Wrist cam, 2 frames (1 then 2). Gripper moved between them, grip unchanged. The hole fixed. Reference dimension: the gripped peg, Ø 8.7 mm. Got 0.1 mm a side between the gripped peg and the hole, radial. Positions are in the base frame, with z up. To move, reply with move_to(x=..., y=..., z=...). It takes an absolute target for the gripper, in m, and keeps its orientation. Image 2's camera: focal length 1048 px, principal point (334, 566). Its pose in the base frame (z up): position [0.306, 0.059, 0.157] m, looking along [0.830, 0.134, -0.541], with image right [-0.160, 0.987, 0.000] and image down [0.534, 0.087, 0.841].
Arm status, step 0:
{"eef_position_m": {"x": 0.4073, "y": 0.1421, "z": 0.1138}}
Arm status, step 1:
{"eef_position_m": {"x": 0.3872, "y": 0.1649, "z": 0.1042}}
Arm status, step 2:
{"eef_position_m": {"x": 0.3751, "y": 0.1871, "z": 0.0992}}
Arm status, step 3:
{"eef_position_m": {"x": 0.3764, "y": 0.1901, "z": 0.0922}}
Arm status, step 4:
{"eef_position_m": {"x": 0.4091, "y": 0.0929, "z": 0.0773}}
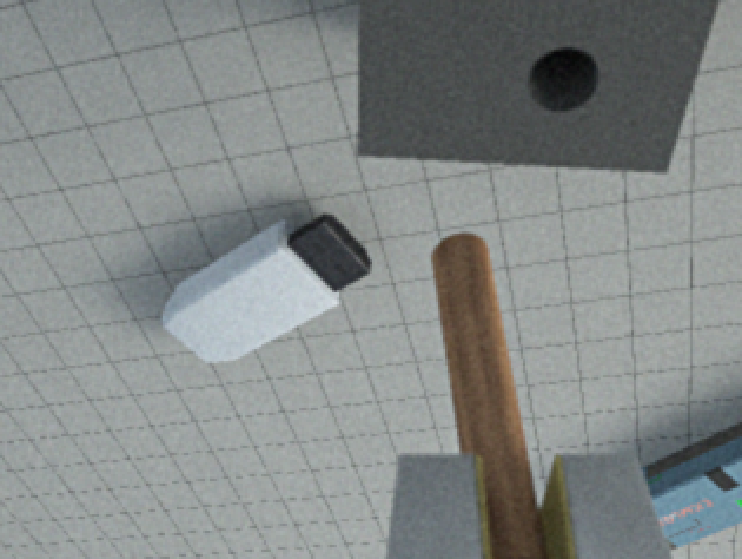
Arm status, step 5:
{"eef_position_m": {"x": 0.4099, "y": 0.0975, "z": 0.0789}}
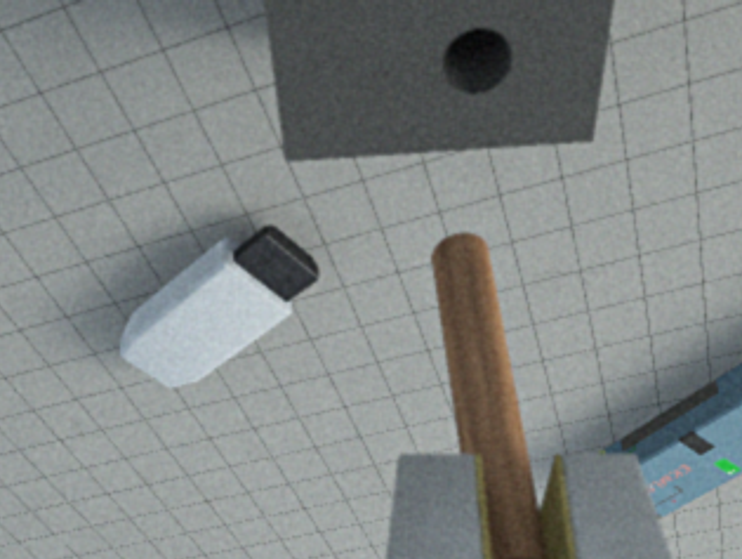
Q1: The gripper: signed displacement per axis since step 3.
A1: {"x": 0.0335, "y": -0.0926, "z": -0.0133}

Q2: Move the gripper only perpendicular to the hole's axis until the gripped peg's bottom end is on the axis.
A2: move_to(x=0.3806, y=0.0921, z=0.0789)

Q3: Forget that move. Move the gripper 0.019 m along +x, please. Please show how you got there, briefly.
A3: Now at {"x": 0.4099, "y": 0.0975, "z": 0.0789}
Move by {"x": 0.0190, "y": 0.0000, "z": 0.0000}
x: 0.4099 + 0.0190 = 0.4289
y: 0.0975 + 0.0000 = 0.0975
z: 0.0789 + 0.0000 = 0.0789
Answer: move_to(x=0.4289, y=0.0975, z=0.0789)
